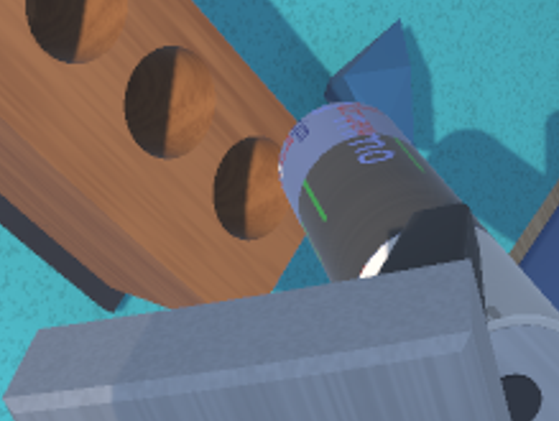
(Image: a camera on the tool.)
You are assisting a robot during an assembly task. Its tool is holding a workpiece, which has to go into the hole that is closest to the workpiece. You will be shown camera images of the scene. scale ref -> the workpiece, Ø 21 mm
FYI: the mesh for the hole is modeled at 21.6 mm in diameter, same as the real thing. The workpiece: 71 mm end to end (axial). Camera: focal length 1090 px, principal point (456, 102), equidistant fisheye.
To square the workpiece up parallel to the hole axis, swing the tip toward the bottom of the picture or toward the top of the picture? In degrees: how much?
18.4° down

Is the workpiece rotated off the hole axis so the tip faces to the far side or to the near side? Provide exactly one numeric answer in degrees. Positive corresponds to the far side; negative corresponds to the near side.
27.4

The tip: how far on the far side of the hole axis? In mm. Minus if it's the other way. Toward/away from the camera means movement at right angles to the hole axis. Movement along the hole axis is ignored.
2.3

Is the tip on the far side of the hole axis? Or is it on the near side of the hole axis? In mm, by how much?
2.3 mm to the far side
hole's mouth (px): (171, 102)
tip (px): (341, 162)
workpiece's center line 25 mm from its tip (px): (385, 227)
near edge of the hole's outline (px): (124, 95)
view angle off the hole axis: 36.1°
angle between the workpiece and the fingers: 20.4°
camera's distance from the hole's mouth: 20.9 cm
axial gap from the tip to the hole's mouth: 45.2 mm
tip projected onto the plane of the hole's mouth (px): (176, 136)
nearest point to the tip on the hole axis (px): (336, 122)
